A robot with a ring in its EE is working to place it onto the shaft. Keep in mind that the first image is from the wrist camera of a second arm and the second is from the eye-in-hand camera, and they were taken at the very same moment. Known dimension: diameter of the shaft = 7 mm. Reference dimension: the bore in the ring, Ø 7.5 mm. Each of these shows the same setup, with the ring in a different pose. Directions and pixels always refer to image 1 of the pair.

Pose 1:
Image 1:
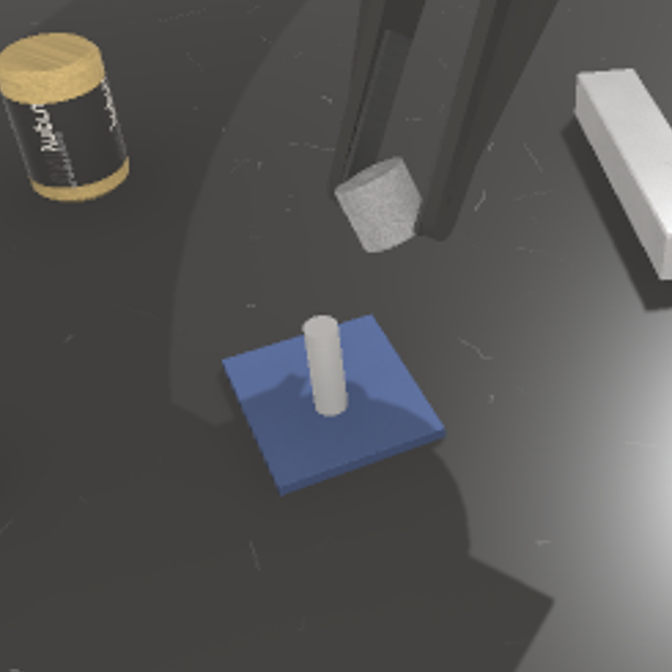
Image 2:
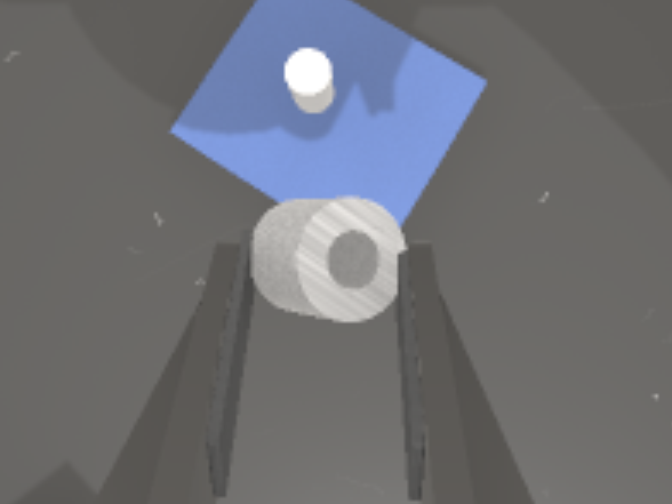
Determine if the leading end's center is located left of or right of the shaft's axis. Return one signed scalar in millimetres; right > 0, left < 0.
+18.1

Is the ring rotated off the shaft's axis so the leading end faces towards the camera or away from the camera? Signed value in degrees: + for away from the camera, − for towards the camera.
-21

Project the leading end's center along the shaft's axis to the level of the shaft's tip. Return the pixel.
(400, 259)

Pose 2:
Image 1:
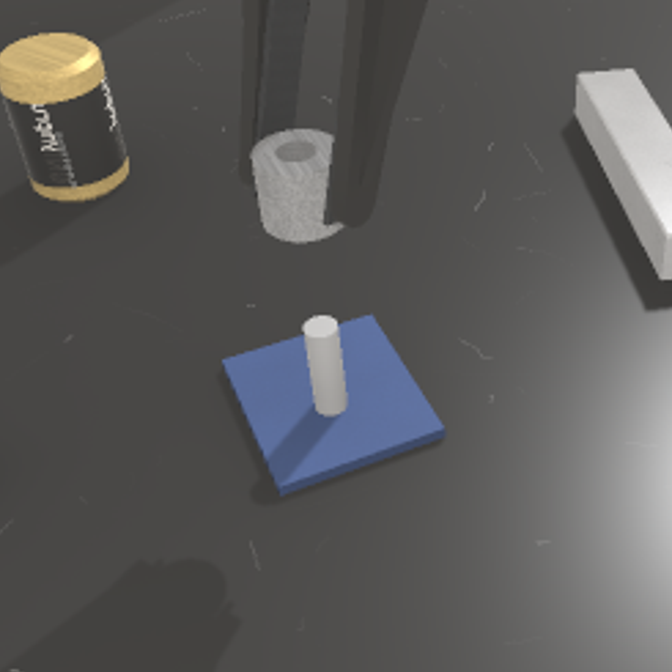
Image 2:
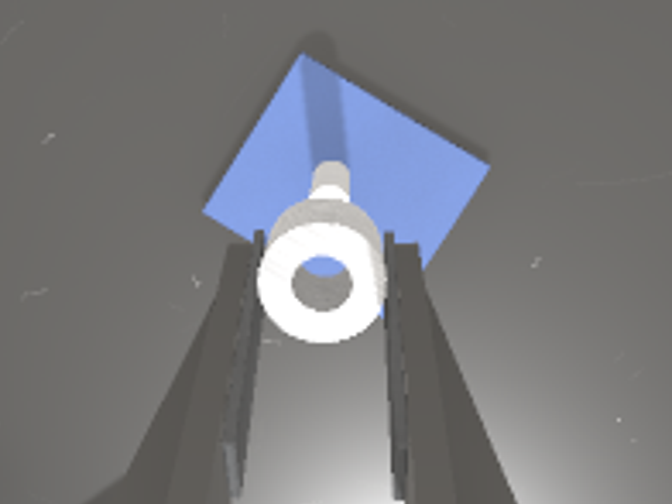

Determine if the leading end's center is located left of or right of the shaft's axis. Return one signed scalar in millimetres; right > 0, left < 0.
0.0

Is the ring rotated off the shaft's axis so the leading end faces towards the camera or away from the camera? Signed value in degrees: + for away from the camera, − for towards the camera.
0

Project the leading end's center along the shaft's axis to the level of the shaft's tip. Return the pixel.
(320, 326)

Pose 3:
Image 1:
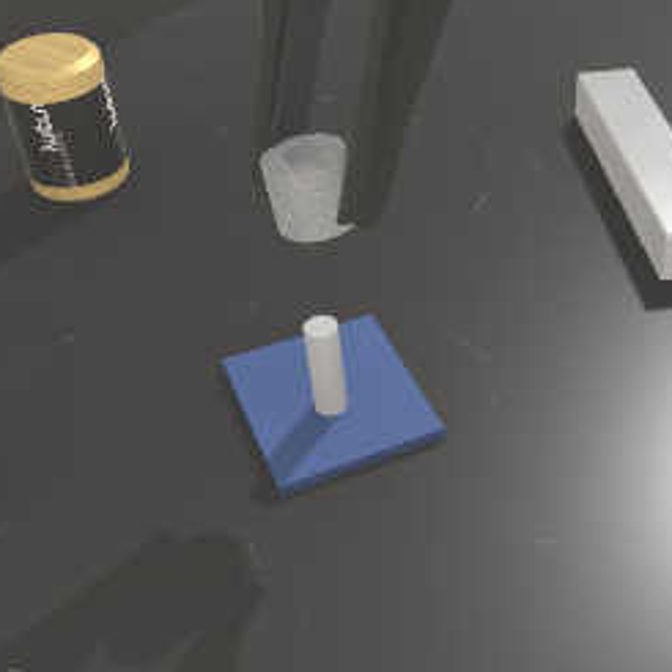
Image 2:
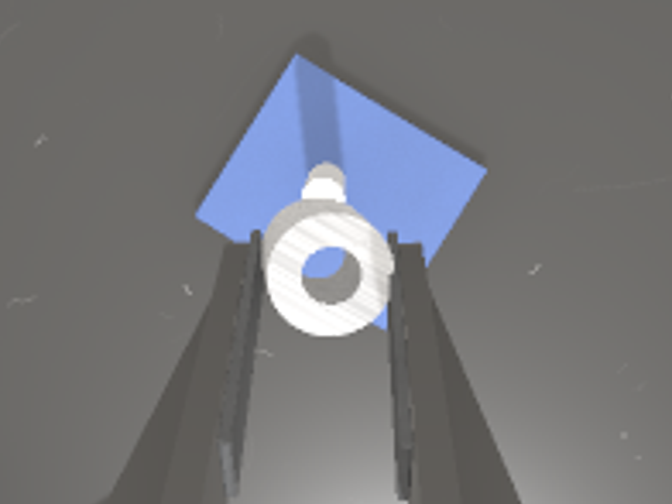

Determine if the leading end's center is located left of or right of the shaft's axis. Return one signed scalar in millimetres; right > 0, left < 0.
+2.6

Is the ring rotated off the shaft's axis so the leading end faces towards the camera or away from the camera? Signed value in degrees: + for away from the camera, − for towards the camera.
-6

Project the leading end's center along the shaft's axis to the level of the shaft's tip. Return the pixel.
(332, 316)
